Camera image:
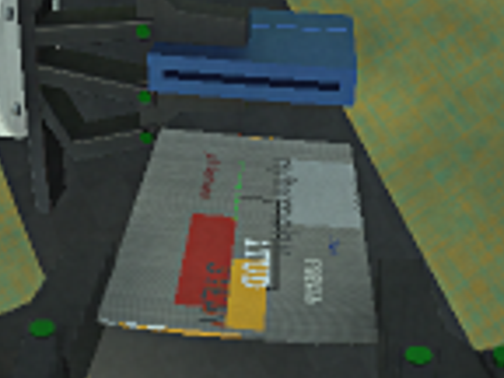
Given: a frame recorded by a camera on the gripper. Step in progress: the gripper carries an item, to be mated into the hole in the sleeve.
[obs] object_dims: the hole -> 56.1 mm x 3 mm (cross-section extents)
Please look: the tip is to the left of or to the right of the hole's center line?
right

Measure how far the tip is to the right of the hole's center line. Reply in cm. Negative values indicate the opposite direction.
0.48

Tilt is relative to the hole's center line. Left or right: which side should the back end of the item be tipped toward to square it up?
Left

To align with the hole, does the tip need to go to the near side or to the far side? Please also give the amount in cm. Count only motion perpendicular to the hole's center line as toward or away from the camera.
0.51 cm to the near side

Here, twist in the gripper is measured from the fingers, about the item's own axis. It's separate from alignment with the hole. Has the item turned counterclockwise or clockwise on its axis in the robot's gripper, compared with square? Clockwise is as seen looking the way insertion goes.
clockwise

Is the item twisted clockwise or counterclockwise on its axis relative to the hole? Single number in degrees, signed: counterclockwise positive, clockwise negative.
-2

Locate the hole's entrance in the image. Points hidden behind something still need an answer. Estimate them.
[250, 80]

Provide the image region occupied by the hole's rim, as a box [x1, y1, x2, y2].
[162, 69, 340, 91]

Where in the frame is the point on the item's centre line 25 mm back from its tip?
[251, 181]

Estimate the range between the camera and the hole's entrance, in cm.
25.0 cm

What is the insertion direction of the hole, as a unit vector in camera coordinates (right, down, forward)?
[0.02, -0.28, 0.96]

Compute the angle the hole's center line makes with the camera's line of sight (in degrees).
23

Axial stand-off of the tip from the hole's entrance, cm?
Can't tell exactly from this far: about 1.30 to 3.90 cm. A closer look would settle it.

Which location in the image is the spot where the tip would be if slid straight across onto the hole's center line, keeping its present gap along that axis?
[242, 118]

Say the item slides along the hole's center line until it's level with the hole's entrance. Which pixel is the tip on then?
[262, 98]

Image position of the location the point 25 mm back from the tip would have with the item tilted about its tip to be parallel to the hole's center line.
[247, 181]
